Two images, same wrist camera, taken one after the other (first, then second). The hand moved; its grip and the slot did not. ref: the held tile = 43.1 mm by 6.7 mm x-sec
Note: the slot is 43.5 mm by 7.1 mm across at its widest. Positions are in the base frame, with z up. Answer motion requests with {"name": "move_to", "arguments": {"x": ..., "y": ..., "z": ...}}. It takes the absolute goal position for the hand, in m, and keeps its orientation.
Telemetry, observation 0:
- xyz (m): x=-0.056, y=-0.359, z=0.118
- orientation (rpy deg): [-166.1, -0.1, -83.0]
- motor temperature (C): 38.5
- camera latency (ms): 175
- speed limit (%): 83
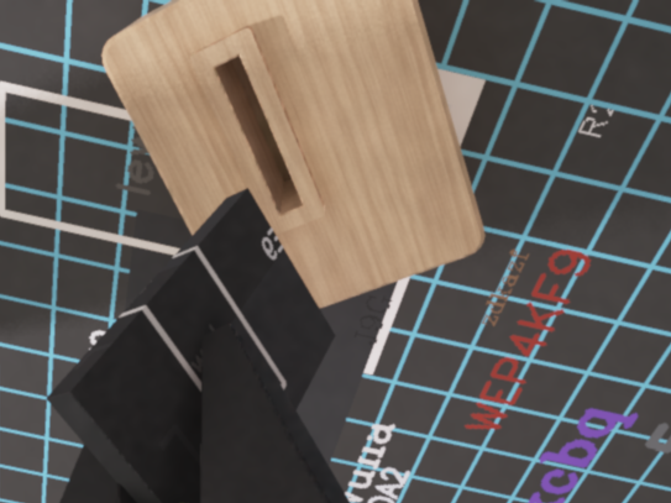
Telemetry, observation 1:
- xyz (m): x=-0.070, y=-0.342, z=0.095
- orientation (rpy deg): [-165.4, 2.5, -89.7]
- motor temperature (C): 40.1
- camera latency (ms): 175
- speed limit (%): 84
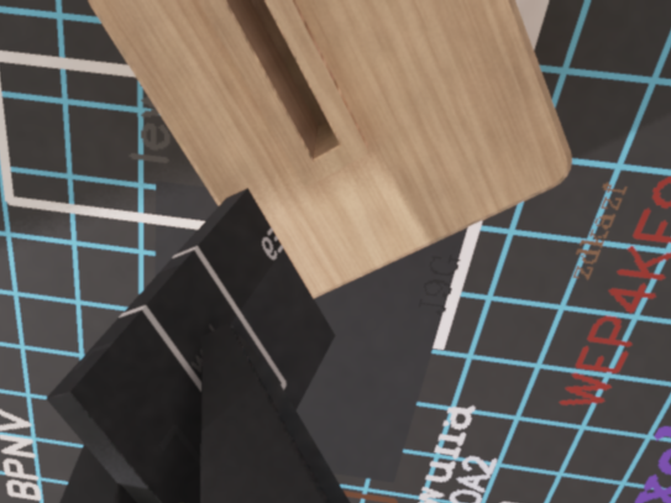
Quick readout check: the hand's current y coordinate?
-0.342
